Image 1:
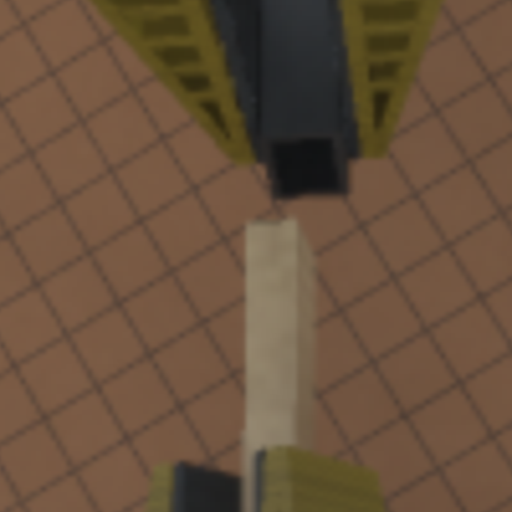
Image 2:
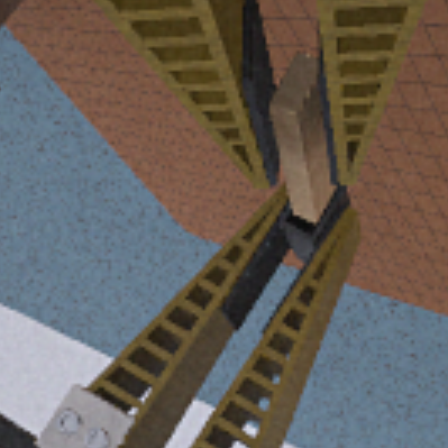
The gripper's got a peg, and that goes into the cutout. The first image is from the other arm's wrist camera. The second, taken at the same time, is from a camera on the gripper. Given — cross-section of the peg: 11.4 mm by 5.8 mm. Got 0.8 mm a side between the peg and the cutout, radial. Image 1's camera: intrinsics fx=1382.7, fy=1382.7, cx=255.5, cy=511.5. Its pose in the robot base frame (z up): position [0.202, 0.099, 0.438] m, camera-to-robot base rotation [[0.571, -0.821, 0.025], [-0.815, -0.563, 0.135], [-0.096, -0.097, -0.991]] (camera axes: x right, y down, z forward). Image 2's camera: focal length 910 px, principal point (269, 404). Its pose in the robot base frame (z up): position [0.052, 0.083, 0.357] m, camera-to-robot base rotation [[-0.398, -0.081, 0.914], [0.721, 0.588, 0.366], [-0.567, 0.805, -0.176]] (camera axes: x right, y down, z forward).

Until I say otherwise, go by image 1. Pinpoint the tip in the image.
(281, 236)
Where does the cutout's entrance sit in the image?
(305, 167)
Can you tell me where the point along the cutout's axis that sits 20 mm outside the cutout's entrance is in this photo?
(304, 322)
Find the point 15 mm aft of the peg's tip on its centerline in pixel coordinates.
(280, 359)
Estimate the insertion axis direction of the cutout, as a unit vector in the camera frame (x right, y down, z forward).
[0.01, -0.97, 0.26]
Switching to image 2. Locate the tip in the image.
(316, 197)
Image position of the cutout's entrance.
(312, 204)
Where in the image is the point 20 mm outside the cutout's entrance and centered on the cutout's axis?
(299, 171)
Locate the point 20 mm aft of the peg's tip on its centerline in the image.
(309, 154)
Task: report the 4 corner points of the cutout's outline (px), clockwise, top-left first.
(313, 174), (340, 188), (311, 235), (284, 221)
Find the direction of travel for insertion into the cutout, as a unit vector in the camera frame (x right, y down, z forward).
[0.18, 0.14, 0.97]
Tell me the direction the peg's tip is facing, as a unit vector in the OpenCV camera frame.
[0.12, 0.21, 0.97]
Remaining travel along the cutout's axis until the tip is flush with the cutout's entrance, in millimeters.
9 mm
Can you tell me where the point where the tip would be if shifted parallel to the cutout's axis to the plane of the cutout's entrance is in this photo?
(321, 211)
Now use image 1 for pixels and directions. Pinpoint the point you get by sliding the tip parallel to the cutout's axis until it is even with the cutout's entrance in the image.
(282, 166)
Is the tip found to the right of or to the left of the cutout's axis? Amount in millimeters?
3 mm left
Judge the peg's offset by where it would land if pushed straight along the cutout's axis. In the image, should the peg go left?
No
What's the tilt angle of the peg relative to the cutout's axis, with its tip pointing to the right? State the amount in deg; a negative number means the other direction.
-0.1
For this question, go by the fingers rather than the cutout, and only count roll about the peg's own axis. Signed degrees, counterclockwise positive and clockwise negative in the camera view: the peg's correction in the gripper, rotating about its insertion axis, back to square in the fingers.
26.0°
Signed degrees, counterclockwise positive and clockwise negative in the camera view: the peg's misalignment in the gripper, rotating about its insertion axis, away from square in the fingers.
-26.0°
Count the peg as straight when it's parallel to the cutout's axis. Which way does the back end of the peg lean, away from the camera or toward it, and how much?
Away from the camera, 5.4 degrees.
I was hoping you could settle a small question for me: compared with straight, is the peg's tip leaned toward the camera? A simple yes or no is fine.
Yes
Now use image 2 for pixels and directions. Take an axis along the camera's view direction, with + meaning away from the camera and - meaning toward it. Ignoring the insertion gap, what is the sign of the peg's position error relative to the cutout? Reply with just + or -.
-
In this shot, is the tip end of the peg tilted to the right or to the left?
It's tilted to the left.
